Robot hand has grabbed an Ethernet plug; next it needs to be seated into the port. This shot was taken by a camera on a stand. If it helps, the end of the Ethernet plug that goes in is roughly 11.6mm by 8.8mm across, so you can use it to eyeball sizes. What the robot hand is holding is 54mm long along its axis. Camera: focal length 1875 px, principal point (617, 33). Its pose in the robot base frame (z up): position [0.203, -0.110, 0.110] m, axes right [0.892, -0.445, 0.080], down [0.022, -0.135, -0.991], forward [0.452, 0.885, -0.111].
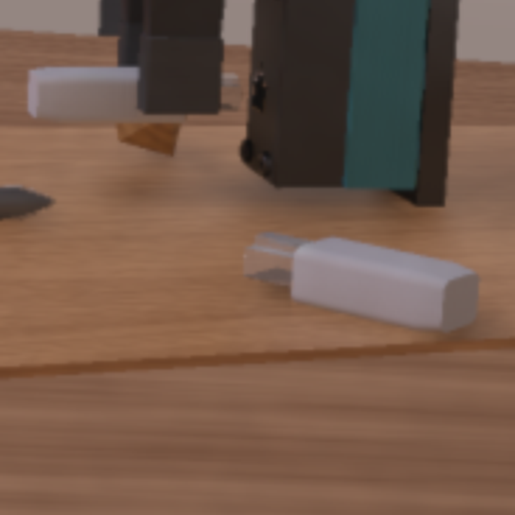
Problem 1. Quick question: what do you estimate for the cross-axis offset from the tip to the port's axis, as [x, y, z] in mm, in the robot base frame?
[0.0, -0.9, 0.0]
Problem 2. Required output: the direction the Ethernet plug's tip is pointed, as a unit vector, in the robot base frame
[1.00, 0.00, 0.00]
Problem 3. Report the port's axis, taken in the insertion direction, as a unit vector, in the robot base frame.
[1.00, 0.00, 0.00]
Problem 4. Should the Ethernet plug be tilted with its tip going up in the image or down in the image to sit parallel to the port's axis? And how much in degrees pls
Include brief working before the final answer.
Tip at (235, 95)
50 mm back along its center line: (47, 94)
If it were straight, that would be at (47, 94)
The difference has a component of 0.0 px up in the image
At about 3.83 px/mm, that's 0.0 / 3.83 = 0.0 mm
Its rear end leans asin(0.0 / 50) = 0° that way
Answer: 0°
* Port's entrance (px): (259, 96)
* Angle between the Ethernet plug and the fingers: 90°
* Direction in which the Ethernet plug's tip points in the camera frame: [0.89, 0.02, 0.45]
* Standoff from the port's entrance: 6.2 mm
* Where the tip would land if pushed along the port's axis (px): (258, 95)
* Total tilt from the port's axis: 0°
